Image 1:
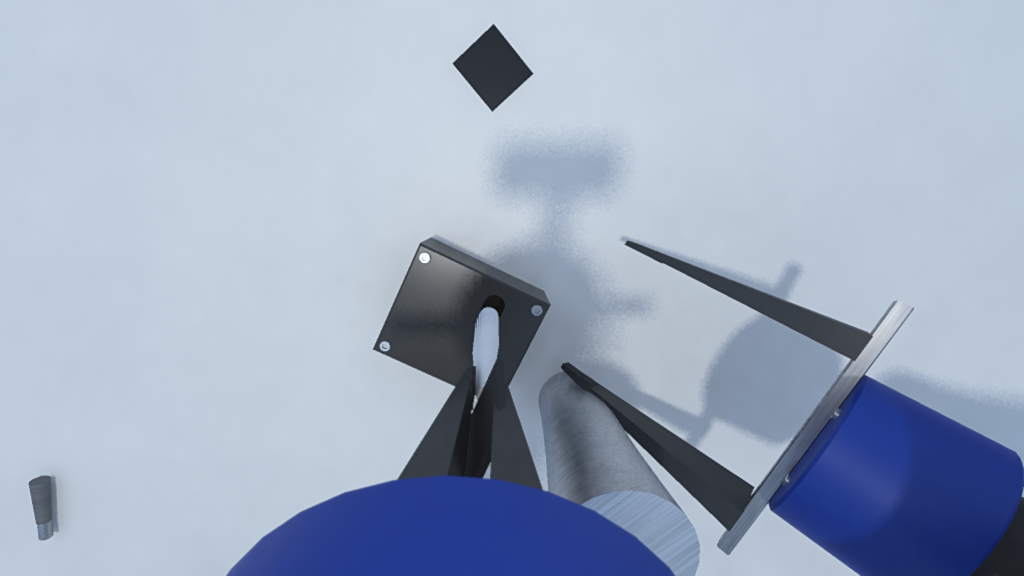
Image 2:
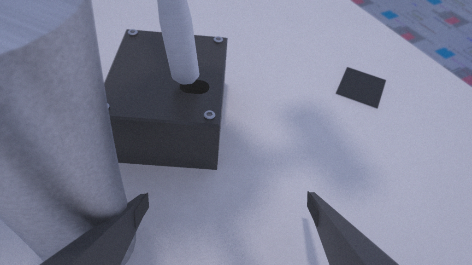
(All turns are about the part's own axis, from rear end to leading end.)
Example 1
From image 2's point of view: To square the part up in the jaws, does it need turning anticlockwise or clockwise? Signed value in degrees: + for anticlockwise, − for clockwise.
23
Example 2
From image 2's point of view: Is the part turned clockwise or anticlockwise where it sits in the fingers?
clockwise
